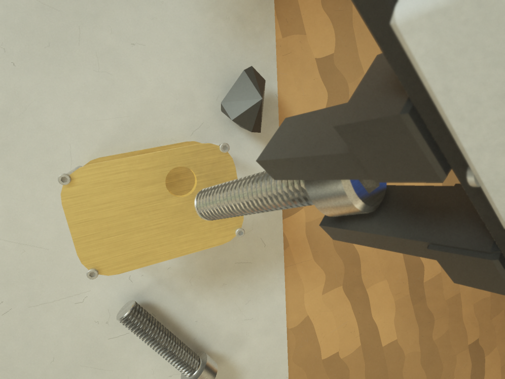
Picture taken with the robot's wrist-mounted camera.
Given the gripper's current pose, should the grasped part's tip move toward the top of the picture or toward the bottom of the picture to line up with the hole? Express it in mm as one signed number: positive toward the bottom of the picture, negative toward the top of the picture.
-10
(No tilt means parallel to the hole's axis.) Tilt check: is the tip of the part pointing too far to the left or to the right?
left
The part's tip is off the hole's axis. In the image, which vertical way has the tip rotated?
Down
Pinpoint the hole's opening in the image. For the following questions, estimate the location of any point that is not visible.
(181, 181)
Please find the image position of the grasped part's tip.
(207, 204)
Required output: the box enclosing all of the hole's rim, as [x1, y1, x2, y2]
[165, 166, 196, 197]
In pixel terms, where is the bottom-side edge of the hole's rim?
(181, 197)
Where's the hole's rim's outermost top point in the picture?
(180, 166)
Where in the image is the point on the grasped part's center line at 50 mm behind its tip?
(265, 191)
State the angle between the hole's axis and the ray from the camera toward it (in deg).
11°
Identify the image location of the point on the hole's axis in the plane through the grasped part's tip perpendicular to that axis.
(188, 189)
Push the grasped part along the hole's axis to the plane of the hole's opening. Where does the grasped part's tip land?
(198, 195)
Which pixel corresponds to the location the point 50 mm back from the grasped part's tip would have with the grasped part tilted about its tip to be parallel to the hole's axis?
(230, 226)
